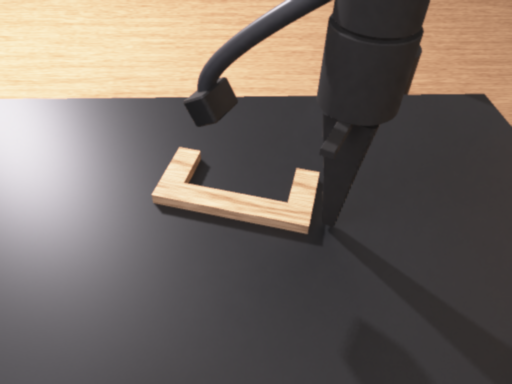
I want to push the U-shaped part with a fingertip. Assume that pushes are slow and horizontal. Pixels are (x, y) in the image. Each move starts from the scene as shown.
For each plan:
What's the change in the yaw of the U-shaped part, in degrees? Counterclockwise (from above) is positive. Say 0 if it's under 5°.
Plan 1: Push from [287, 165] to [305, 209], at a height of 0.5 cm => -27
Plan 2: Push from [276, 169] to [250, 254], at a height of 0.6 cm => -37
